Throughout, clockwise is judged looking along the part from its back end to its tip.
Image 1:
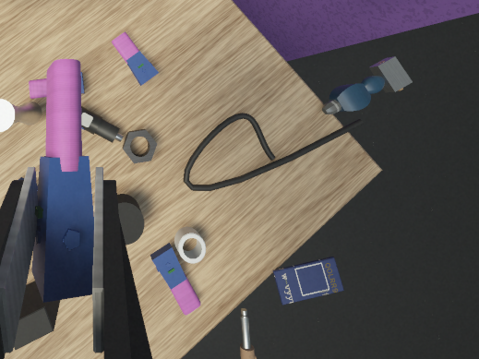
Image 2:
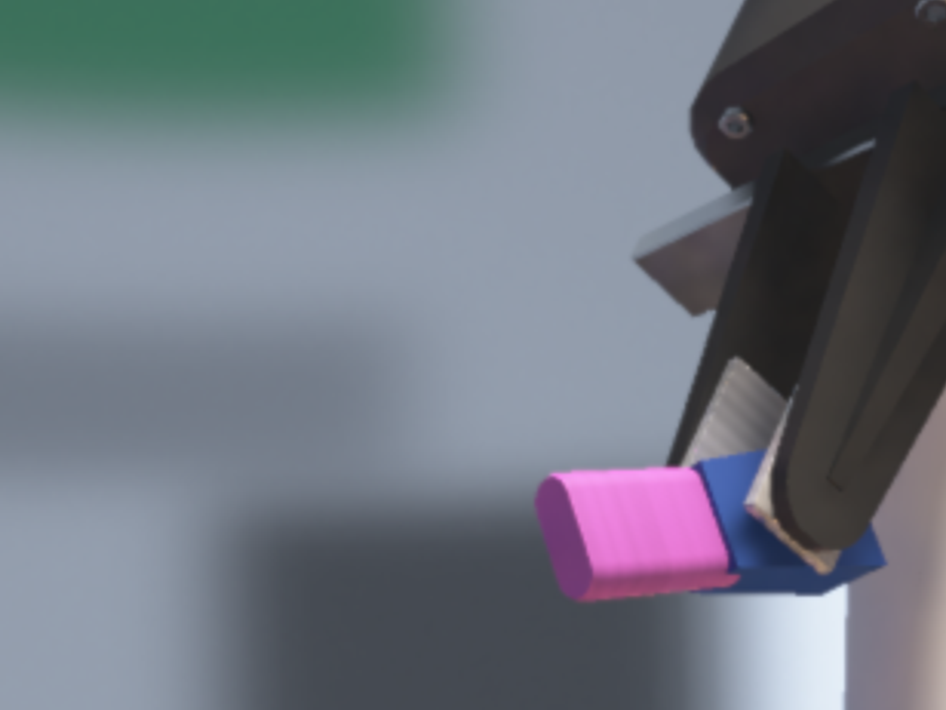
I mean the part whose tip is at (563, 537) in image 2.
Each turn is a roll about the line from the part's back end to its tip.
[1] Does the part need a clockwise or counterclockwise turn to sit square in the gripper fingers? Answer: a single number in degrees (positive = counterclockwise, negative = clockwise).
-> 17
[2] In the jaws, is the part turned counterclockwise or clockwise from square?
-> clockwise
